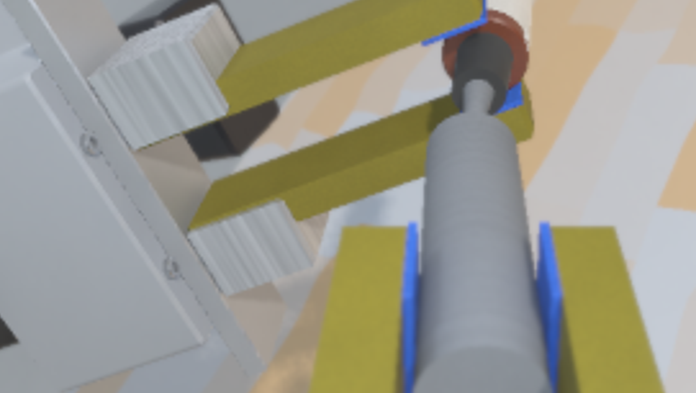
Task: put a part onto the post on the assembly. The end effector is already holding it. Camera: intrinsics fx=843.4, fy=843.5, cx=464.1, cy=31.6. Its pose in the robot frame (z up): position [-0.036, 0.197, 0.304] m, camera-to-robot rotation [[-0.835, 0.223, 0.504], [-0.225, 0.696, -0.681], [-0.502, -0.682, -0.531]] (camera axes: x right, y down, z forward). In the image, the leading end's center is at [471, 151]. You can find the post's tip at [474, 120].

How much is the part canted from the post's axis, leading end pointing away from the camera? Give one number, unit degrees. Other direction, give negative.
3
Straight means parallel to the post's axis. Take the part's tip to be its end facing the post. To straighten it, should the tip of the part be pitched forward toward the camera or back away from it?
The tip should be pitched forward toward the camera.
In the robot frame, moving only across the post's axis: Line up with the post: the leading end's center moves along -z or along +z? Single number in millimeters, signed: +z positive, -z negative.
-0.5
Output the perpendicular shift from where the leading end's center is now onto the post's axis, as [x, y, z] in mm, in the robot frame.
[1.0, 0.5, -0.5]
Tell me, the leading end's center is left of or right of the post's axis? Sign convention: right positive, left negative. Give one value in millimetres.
0.5
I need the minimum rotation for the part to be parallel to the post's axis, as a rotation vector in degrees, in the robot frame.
[1, 2, -6]
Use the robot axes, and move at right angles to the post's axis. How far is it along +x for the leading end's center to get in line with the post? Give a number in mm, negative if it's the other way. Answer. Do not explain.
1.0
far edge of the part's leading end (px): [465, 190]
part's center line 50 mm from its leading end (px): [481, 373]
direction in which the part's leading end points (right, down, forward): [-0.01, -0.37, 0.93]
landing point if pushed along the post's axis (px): [477, 115]
